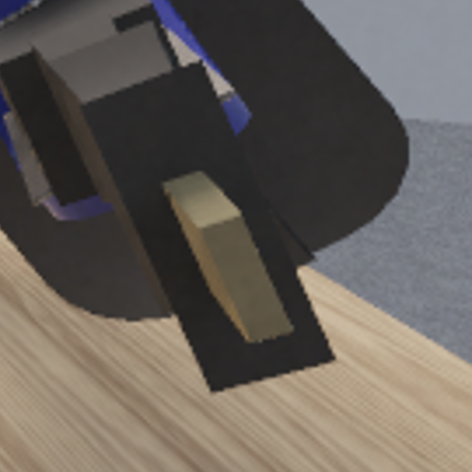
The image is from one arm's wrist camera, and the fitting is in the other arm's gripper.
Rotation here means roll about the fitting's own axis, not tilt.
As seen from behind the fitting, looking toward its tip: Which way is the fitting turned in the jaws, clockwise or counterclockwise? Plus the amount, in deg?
13° counterclockwise
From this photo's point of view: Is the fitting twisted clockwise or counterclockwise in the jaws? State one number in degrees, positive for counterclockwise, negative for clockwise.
-13
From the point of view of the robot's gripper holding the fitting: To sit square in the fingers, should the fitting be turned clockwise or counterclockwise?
clockwise
